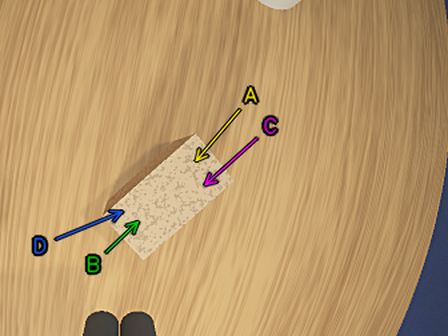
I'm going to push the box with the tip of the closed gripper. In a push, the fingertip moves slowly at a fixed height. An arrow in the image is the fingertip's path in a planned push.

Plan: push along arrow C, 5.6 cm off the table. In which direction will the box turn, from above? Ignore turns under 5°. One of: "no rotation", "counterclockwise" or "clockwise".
clockwise
